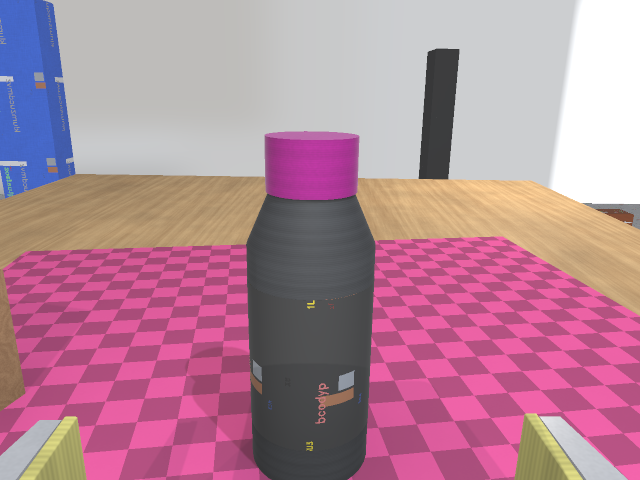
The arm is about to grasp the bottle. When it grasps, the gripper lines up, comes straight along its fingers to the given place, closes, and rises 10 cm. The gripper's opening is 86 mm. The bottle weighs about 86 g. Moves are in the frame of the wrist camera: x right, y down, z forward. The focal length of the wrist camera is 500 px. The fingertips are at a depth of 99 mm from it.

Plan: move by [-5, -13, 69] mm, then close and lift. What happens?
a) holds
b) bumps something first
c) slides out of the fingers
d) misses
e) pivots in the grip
a
